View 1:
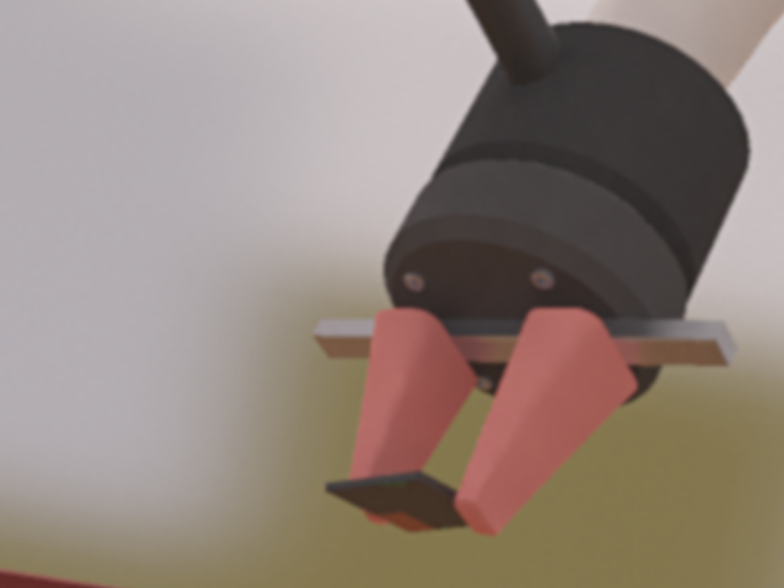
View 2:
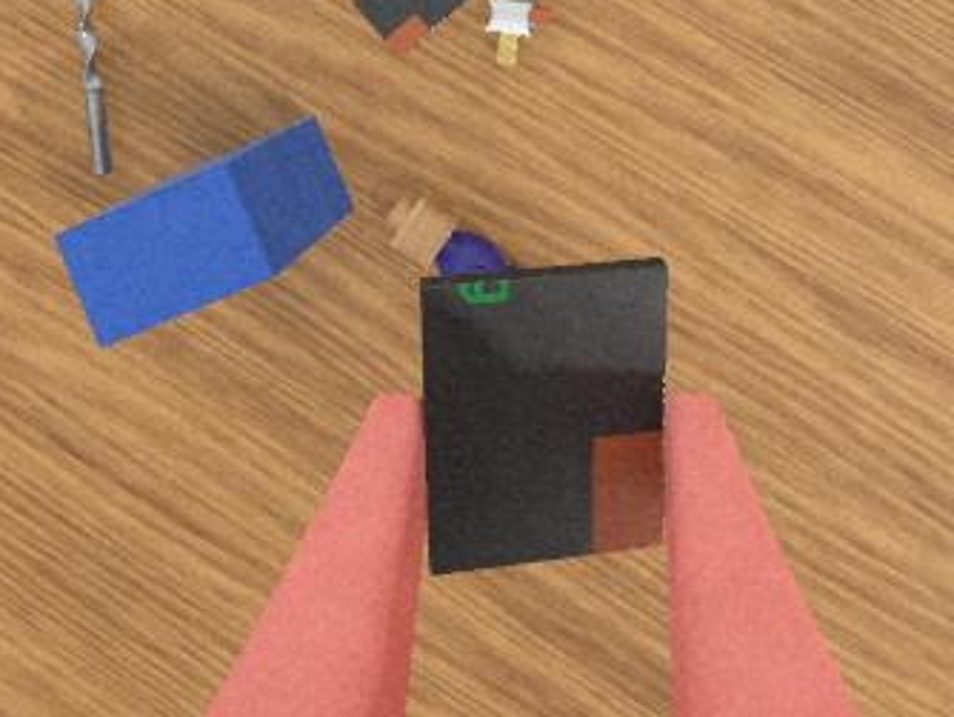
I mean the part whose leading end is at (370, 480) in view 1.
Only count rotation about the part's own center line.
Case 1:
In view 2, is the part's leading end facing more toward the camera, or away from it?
Toward
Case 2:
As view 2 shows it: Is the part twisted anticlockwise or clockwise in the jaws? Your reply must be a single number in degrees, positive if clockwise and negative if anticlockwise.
-10
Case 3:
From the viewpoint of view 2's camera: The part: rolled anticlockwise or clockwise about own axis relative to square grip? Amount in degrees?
10° anticlockwise
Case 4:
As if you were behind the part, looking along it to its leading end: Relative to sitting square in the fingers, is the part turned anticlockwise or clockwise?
Clockwise
